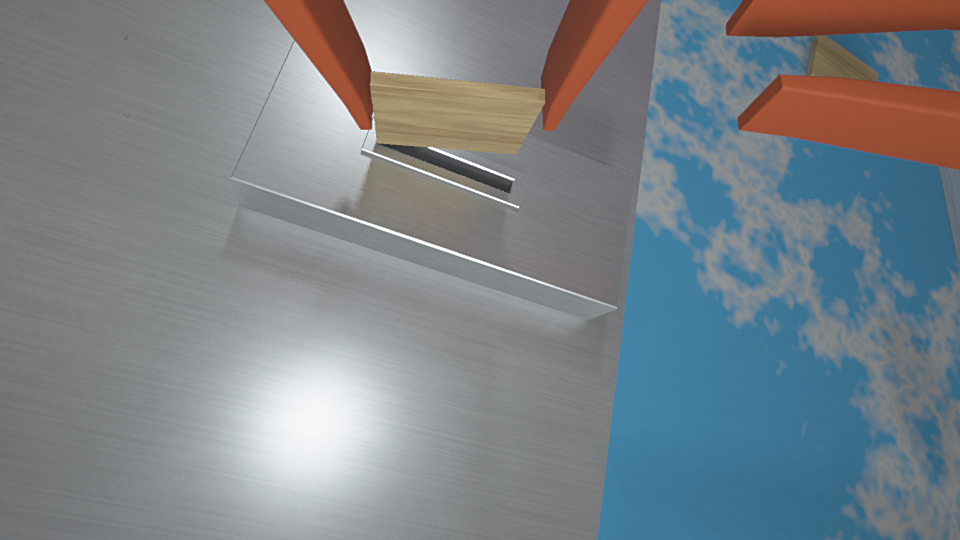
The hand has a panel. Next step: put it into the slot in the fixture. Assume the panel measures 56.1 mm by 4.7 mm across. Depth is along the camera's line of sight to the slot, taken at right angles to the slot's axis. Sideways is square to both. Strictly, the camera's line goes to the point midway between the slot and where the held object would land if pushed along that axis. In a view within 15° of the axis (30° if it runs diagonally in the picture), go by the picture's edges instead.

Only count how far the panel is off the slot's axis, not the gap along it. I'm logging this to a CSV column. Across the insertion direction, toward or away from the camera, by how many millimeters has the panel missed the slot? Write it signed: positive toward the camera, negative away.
-3.4
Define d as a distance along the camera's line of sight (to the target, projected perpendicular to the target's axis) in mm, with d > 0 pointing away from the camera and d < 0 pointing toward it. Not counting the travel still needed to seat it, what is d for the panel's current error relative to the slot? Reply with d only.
3.4
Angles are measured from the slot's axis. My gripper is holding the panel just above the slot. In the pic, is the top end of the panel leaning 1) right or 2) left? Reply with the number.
2
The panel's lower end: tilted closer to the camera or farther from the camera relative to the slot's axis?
Farther
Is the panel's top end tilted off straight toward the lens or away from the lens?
Toward the lens, 10 degrees.
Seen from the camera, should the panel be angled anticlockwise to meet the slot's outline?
No
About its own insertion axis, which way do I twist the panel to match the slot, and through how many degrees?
Clockwise, through 14 degrees.
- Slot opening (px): (448, 162)
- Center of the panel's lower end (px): (447, 143)
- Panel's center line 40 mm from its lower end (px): (458, 93)
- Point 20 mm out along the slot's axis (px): (461, 136)
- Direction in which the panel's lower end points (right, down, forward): [-0.16, 0.16, 0.97]
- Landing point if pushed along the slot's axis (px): (444, 151)
